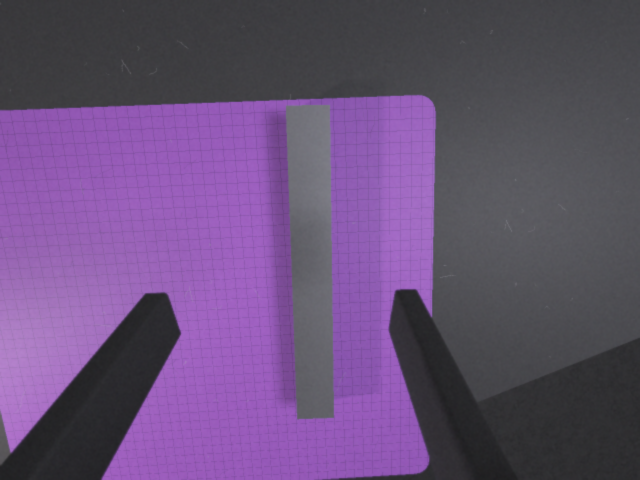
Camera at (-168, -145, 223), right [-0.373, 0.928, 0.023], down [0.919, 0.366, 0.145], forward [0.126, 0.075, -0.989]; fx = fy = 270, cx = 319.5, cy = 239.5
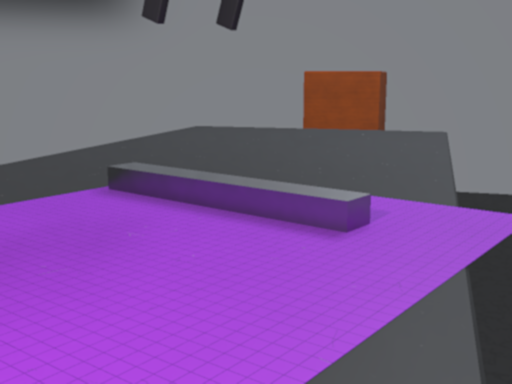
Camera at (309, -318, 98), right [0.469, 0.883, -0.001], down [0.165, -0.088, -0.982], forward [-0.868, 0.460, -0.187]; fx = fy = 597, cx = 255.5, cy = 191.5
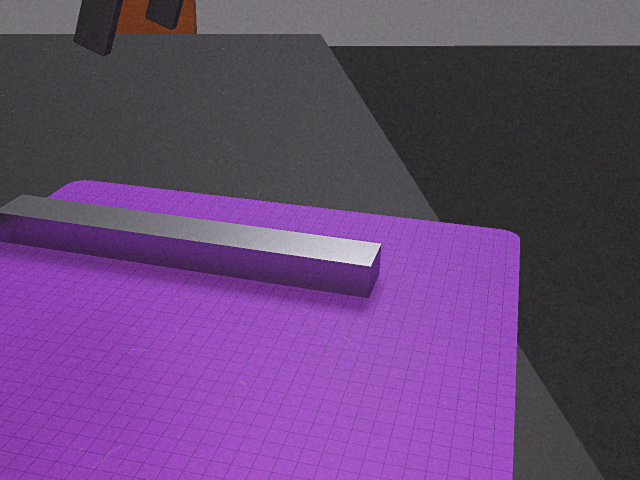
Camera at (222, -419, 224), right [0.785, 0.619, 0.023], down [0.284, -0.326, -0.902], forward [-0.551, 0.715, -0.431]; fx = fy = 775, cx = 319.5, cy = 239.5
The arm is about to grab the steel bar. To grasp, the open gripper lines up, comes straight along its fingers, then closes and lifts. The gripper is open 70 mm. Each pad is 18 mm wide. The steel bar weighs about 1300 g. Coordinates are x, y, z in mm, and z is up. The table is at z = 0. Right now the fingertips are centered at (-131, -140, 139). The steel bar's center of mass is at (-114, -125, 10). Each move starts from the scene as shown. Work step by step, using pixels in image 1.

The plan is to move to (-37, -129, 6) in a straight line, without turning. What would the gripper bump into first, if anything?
Path of the gripper's tip: (284, 311) to (274, 349)
Height above the table: 139 mm to 6 mm
After 142 mm, a finger hits the steel bar at (326, 354).
Answer: The steel bar

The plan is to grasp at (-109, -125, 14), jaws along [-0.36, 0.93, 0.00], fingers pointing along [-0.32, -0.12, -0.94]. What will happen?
Open fingertips: (265, 277) and (353, 278)
Their height above the table: 14 mm
Way in: clear.
The fingers overlap it by 11 mm from their tips.
Width at the pads: 31 mm
Once gripped, the pads press on it head-on.
Weight: about 1300 g
Center of mass: (312, 271)
The pads can hold that.
Answer: It's held firmly, and lifts cleanly.
